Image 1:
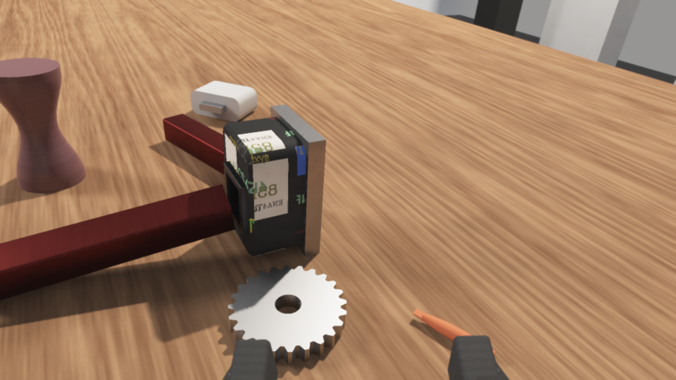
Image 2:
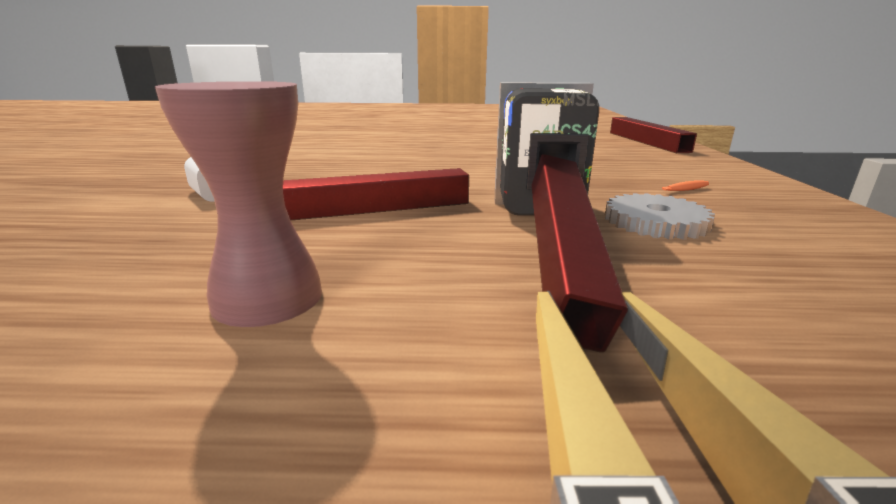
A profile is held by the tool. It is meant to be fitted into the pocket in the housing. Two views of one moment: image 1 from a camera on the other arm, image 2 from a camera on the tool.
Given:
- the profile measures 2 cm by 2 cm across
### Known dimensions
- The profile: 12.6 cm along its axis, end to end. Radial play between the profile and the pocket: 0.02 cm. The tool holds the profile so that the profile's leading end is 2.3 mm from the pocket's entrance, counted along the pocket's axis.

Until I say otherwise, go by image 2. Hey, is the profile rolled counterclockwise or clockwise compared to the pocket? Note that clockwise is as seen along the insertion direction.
Clockwise
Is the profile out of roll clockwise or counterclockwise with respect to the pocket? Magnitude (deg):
Clockwise, 12 deg
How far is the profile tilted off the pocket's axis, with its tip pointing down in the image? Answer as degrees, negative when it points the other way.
-8
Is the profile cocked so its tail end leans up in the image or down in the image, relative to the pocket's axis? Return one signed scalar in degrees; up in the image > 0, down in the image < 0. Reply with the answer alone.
-8
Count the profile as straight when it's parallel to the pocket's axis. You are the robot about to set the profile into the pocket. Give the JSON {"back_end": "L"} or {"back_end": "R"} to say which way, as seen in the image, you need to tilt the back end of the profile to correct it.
{"back_end": "R"}
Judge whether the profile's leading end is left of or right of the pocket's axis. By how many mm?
Left, 1.8 mm
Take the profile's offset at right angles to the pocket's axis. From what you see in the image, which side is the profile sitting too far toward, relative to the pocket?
The left
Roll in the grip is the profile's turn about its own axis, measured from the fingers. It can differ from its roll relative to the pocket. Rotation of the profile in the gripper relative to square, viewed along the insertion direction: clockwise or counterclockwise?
Clockwise
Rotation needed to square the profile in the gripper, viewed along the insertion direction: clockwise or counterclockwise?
Counterclockwise
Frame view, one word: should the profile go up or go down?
up
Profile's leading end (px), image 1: (228, 206)
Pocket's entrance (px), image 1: (232, 198)
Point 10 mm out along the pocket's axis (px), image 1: (215, 202)
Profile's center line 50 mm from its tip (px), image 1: (136, 233)
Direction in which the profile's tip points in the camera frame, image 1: [0.91, -0.27, 0.30]
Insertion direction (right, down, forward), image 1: [0.88, -0.19, 0.44]
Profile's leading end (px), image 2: (553, 174)
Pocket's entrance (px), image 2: (557, 163)
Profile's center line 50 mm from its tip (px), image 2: (562, 215)
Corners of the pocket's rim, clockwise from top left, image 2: (540, 144), (578, 144), (573, 181), (537, 180)
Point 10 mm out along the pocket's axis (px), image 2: (560, 167)
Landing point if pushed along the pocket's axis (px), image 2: (552, 173)
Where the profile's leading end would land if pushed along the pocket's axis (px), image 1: (232, 205)
